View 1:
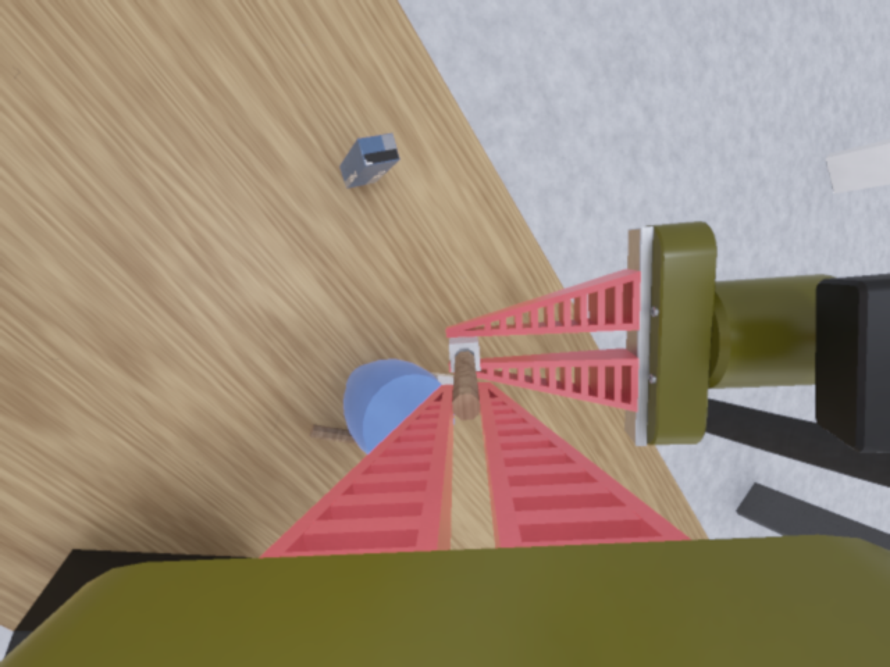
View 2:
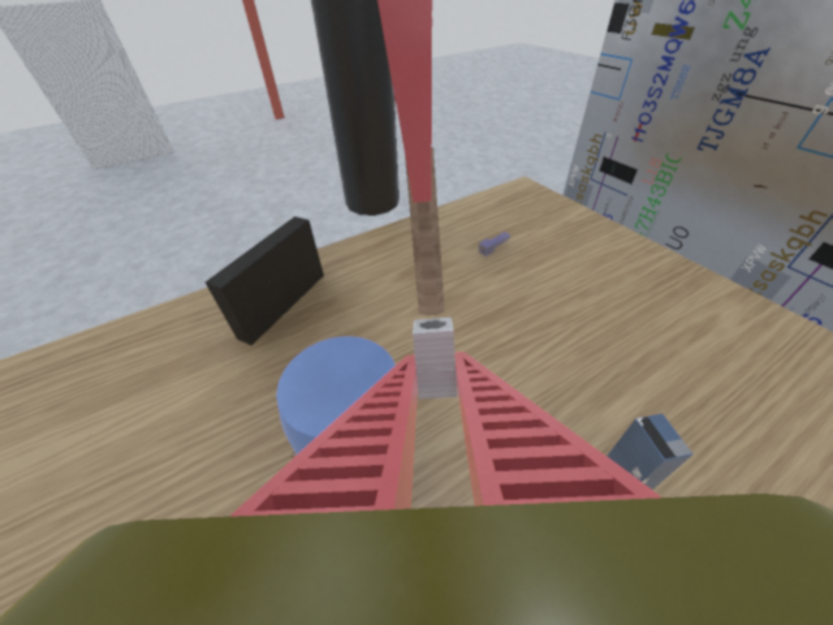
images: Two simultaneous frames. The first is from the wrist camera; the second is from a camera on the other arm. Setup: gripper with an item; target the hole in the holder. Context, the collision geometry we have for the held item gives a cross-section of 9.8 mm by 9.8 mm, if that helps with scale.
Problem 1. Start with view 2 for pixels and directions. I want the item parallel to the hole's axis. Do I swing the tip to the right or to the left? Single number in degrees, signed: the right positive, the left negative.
0
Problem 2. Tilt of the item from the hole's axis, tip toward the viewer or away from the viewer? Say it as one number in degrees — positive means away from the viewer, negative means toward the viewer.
0
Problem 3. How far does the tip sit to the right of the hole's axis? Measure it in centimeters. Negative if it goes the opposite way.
0.0
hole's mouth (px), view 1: [464, 358]
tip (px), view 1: [464, 360]
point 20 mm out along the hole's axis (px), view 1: [465, 370]
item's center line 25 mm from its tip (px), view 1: [465, 377]
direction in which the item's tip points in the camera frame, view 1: [0.04, -0.22, 0.97]
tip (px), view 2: [431, 311]
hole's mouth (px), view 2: [432, 324]
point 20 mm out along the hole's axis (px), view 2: [428, 272]
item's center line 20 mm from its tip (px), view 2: [427, 258]
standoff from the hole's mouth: 0.5 cm
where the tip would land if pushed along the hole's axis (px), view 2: [432, 324]
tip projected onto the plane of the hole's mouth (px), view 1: [464, 358]
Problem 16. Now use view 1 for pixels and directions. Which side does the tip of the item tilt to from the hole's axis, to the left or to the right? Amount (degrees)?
0°
